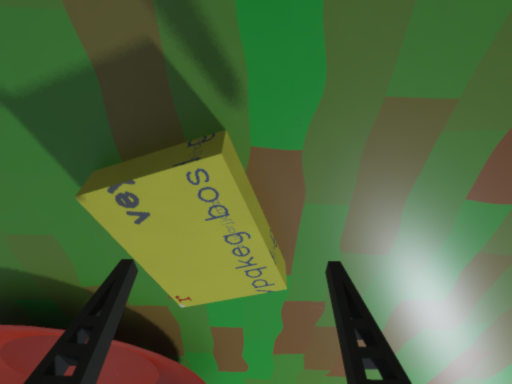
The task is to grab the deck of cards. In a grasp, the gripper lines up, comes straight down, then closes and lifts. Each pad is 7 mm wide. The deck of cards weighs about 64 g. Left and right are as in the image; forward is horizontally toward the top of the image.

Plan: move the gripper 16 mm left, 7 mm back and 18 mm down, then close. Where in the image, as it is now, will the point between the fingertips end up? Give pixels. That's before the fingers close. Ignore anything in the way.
(199, 242)

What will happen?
It's held firmly, and lifts cleanly.

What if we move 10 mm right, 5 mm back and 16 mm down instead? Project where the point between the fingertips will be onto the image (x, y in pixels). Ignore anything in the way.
(257, 242)
